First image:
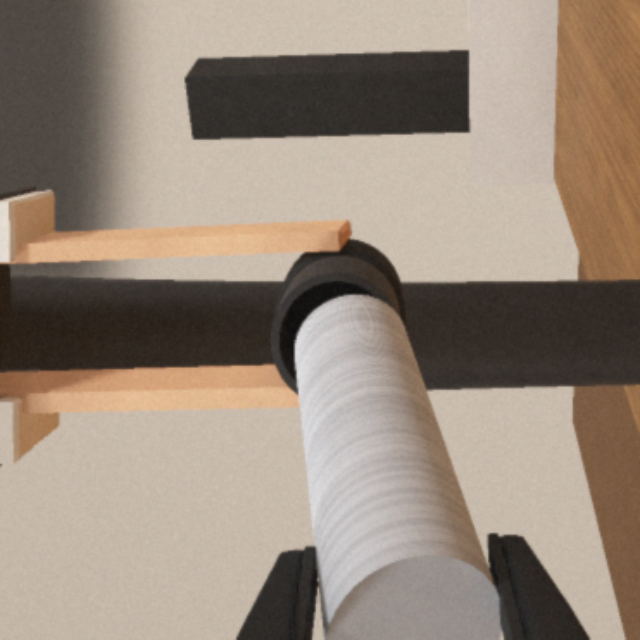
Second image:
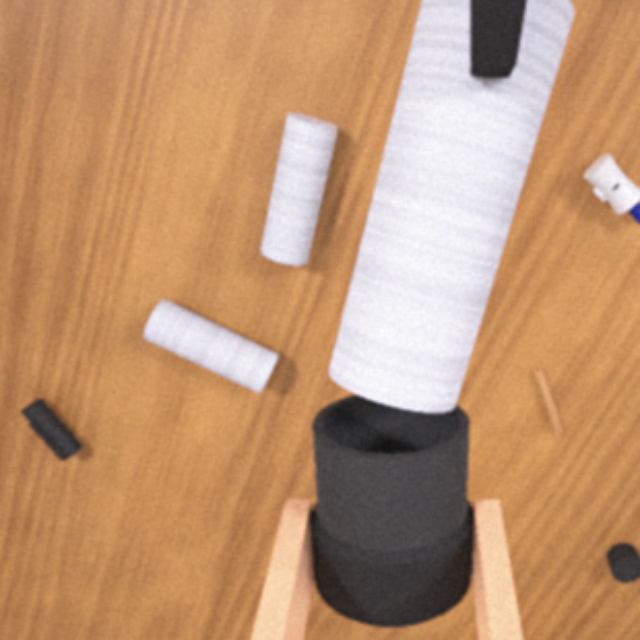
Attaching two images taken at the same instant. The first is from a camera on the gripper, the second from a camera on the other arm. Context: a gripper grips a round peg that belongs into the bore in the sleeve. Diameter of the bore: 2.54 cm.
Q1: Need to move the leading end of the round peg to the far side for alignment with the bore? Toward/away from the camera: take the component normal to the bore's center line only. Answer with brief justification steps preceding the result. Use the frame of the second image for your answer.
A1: The second image: tip at (392, 387), bore at (391, 421)
The first image: tip at (351, 347), bore at (336, 339)
Let g be the gap along the axis, d the offset away from the second image's camera, and s the offset to the right in the second image
s ≈ 0.3 mm
In the second image it looks 6.3 mm out along the axis: 0.9 g + 0.43 d = 6.3
In the first image it looks 3.4 mm across the axis (right is positive): 0.97 d + 0.25 s = 3.4
Solving: g = 5.4 mm, d = 3.4 mm
=> no
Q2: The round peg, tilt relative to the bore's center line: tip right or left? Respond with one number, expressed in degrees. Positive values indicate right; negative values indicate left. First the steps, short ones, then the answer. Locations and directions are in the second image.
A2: Tip at (392, 387)
50 mm back along its center line: (469, 110)
If it were straight, that would be at (388, 95)
The difference has a component of 82.9 px right
At about 6.11 px/mm, that's 82.9 / 6.11 = 13.6 mm
Its rear end leans asin(13.6 / 50) = 16° that way, so its tip points left
=> -16
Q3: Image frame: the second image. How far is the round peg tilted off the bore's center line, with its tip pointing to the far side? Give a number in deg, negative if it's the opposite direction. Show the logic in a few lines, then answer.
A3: If it were straight, the round peg would be seen about 67° from end-on
It's seen about 76° from end-on
Its rear end leans 76 - 67 = 9° to the far side, so its tip points to the near side
=> -9
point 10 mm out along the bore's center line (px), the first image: (333, 354)
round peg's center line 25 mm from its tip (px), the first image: (368, 423)
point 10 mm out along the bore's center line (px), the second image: (390, 370)
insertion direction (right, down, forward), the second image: [0.00, 0.92, 0.40]
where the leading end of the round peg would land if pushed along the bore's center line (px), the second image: (392, 413)
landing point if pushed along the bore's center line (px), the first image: (352, 339)
